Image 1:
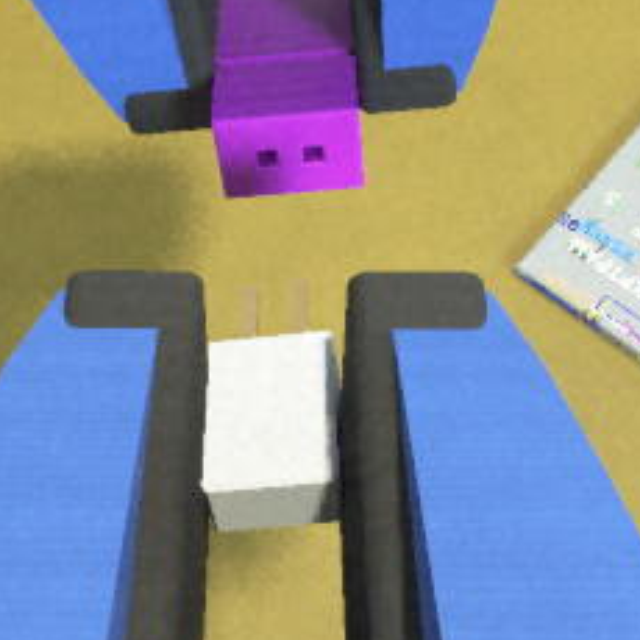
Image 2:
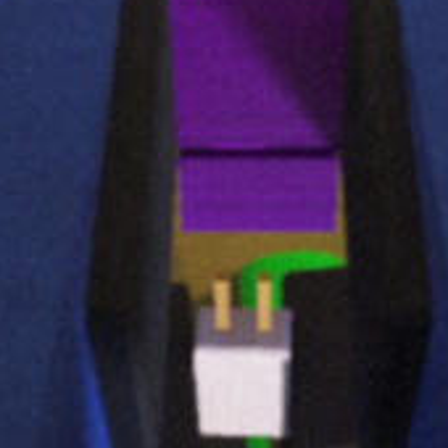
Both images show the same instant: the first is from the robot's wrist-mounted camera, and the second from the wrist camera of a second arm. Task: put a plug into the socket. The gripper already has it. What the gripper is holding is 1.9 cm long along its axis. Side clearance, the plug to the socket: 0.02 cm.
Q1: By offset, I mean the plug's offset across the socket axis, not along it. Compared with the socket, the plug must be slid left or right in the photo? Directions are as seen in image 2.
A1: Right

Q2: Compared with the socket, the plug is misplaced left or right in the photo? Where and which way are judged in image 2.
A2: Left

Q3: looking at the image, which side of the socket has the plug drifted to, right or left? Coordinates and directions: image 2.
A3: left

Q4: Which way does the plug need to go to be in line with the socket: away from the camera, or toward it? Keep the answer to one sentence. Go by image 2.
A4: It needs to go toward the camera.

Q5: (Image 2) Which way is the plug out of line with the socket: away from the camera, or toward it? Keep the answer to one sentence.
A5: It is out of line away from the camera.
